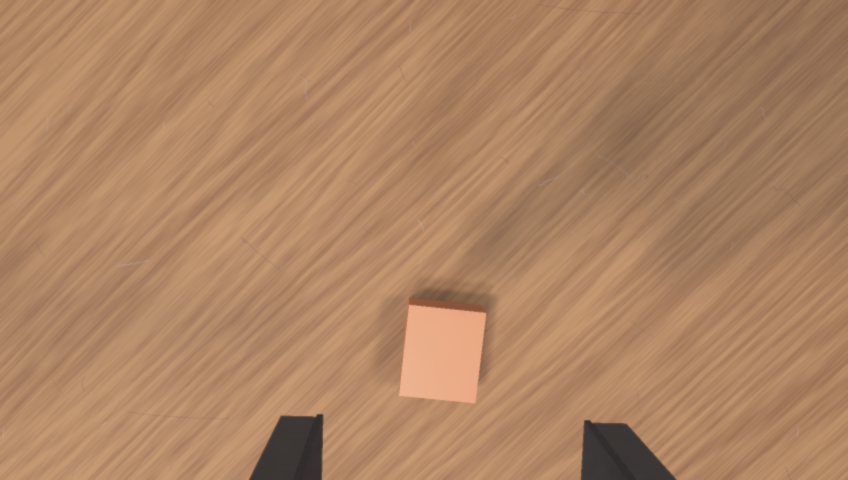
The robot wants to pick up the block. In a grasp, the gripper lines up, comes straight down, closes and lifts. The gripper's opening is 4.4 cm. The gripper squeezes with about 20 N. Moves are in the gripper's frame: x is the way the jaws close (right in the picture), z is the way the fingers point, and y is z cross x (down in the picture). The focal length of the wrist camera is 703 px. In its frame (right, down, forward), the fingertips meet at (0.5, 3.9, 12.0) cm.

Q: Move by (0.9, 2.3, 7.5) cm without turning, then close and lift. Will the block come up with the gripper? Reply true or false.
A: false
